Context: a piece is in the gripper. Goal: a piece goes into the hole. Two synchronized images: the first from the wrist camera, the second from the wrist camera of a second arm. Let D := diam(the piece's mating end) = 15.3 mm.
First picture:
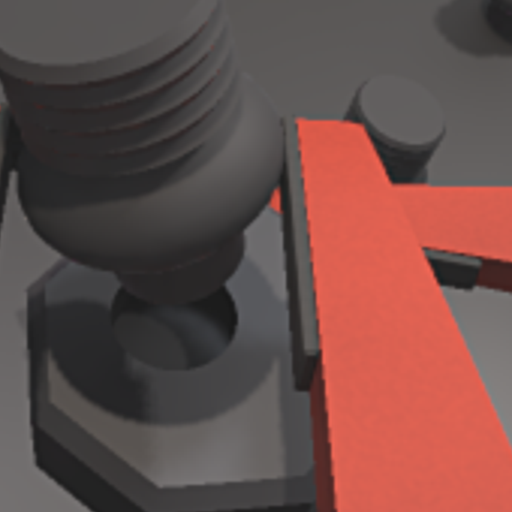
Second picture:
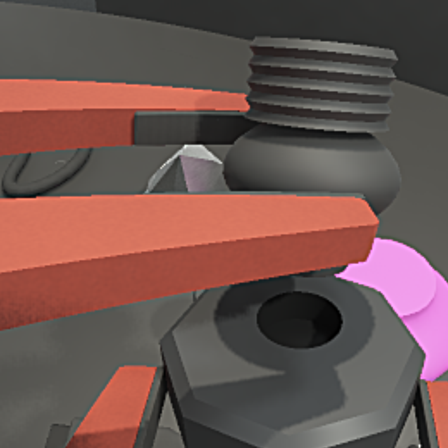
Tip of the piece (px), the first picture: [180, 255]
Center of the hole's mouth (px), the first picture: [174, 315]
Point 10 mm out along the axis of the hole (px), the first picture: [179, 269]
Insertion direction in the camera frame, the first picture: [-0.04, 0.69, 0.72]
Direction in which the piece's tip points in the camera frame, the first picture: [0.23, 0.76, 0.61]
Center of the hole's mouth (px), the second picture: [299, 318]
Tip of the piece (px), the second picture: [303, 261]
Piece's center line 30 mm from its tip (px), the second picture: [320, 81]
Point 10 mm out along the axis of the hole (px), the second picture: [302, 274]
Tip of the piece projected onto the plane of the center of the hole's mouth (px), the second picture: [300, 318]
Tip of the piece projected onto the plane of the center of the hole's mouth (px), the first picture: [173, 314]
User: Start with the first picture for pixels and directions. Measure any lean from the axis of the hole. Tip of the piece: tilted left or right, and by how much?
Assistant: Right by 16°
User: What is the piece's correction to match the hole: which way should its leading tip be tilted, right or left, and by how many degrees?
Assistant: Left, 16 degrees
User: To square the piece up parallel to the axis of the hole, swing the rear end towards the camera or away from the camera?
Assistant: Towards
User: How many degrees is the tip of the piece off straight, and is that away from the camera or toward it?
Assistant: 6°, toward the camera
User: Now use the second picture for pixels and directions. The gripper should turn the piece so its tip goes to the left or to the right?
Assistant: So the tip goes to the right.
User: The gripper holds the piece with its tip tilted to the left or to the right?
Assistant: The tip is tilted to the left.
